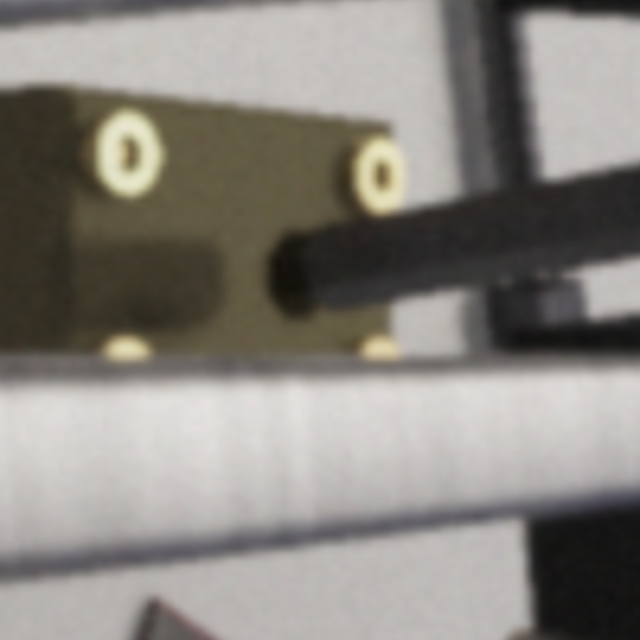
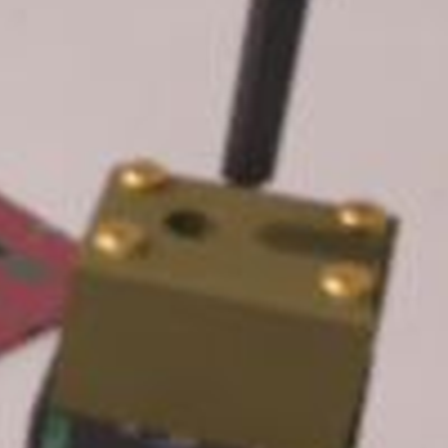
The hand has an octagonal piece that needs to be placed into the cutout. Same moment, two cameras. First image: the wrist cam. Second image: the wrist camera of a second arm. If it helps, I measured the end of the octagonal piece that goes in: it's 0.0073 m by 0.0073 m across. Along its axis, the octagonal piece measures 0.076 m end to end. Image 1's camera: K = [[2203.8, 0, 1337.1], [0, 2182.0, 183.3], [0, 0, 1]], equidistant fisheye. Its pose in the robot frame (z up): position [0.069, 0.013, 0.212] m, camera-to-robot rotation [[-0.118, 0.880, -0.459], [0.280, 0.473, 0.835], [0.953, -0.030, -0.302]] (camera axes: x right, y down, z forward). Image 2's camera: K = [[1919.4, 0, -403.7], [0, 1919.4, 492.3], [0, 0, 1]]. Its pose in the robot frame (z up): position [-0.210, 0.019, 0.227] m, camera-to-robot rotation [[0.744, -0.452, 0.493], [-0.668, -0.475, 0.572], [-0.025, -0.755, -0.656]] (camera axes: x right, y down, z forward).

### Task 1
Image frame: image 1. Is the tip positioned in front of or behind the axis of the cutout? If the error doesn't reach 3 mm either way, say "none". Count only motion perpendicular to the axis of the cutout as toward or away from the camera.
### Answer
in front
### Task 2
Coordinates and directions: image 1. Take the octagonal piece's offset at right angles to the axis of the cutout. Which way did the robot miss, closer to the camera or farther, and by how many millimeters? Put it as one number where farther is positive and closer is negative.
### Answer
-5.7 mm
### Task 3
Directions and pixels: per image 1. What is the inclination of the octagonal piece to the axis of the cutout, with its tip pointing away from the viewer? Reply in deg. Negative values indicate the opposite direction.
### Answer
-2
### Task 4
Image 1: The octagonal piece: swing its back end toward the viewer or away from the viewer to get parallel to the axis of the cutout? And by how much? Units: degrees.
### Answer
2° toward
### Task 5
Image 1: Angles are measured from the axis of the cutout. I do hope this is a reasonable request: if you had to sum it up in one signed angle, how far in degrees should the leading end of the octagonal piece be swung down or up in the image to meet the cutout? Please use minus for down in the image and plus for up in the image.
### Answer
+7°
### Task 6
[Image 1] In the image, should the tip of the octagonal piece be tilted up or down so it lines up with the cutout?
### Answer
up
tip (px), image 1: (334, 268)
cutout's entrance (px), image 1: (298, 275)
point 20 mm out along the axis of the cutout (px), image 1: (469, 273)
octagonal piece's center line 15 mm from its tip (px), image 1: (473, 242)
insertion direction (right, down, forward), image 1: [-0.95, 0.03, 0.30]
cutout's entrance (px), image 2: (192, 223)
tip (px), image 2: (247, 172)
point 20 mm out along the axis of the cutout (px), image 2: (219, 99)
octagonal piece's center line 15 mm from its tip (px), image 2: (264, 82)
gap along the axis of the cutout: 10.0 mm
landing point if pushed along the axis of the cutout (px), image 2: (233, 232)
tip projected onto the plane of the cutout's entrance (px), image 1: (252, 269)
